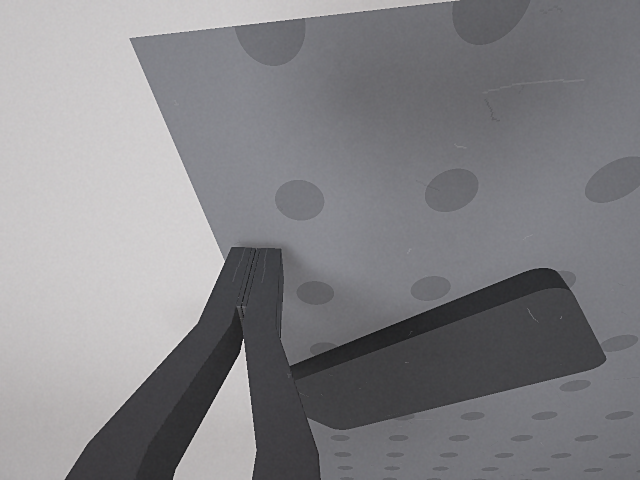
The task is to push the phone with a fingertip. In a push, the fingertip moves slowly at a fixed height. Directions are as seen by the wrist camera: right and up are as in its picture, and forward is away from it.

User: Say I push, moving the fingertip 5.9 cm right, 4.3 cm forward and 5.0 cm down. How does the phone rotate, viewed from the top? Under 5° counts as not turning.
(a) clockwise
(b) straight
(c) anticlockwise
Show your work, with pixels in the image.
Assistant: The push goes from (258, 263) to (401, 361).
In the image, it goes mostly right.
The center of mass is at (412, 372).
The push's line passes through the center of mass.
Pushing right, through the center of mass, slides it with almost no turn.
Answer: b

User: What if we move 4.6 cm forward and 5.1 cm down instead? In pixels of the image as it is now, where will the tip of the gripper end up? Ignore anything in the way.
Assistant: (277, 363)
